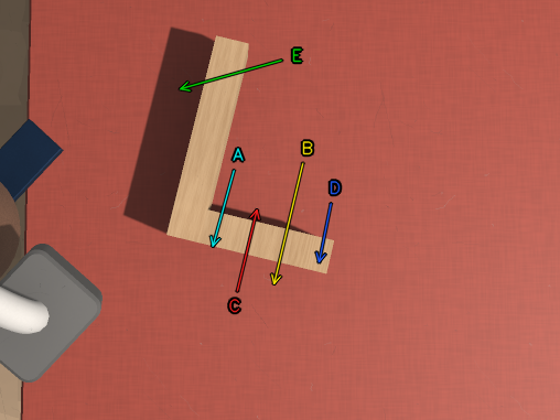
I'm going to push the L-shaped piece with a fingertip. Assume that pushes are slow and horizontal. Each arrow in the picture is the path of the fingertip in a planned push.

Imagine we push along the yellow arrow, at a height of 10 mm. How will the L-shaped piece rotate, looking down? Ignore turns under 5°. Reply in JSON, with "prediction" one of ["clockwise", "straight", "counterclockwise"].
{"prediction": "clockwise"}

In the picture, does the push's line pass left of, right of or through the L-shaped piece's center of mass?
Right of it

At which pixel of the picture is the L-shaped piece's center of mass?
(230, 180)
